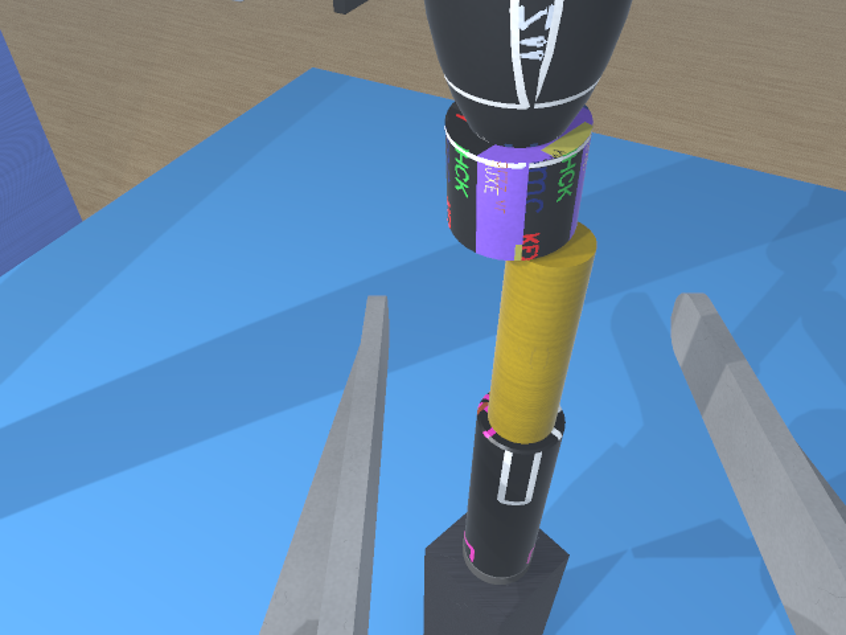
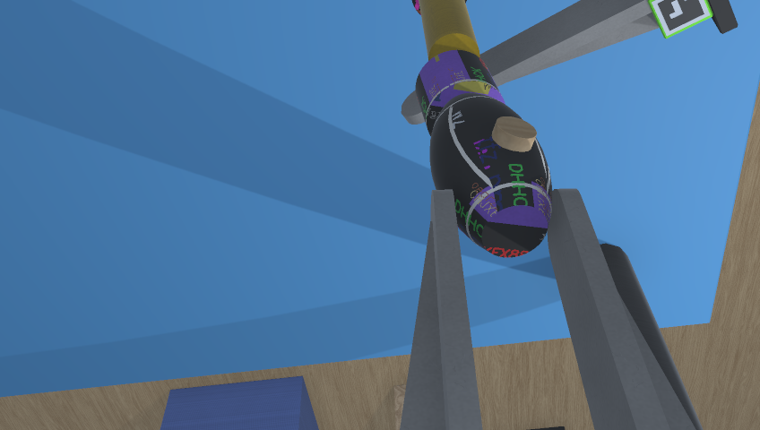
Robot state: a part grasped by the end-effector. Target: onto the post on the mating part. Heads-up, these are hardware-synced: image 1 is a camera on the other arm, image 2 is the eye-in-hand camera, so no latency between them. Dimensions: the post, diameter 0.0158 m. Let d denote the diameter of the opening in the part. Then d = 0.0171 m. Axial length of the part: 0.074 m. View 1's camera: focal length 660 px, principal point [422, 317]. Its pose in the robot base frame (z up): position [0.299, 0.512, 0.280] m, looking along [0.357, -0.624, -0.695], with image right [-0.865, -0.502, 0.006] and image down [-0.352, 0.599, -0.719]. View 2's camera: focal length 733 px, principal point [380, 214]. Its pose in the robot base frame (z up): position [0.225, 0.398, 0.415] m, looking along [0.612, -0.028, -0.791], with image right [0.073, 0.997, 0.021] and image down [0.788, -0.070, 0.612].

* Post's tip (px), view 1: [552, 239]
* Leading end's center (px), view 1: [511, 217]
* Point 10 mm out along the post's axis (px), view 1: [560, 192]
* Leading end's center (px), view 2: [452, 84]
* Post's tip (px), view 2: [454, 57]
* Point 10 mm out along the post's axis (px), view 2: [457, 72]
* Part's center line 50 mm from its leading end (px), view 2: [490, 174]
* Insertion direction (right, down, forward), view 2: [-0.02, -0.61, 0.79]
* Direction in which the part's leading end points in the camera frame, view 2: [-0.12, -0.61, 0.78]
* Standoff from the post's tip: 1.3 mm
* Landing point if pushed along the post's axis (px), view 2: [452, 82]
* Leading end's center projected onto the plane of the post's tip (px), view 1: [511, 223]
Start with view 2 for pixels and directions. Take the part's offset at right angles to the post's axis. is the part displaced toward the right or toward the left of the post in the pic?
toward the left
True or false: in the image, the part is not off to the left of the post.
False
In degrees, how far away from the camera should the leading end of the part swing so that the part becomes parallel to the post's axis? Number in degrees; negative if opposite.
1
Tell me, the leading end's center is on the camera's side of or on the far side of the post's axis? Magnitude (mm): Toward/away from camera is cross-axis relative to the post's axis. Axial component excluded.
Far side, 8.3 mm
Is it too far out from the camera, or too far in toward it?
Too far out from the camera, 8.3 mm.
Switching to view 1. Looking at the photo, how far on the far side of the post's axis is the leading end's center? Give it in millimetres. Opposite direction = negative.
3.4
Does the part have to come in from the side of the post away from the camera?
Yes
